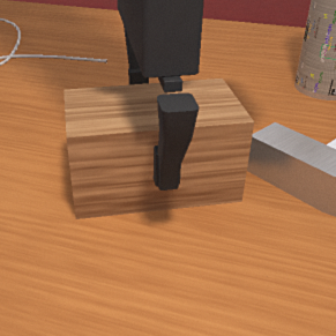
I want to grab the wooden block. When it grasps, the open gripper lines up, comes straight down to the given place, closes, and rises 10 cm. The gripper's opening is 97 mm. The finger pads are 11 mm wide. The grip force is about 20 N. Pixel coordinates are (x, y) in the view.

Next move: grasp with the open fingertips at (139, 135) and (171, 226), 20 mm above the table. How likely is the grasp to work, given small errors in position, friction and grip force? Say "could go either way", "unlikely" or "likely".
could go either way
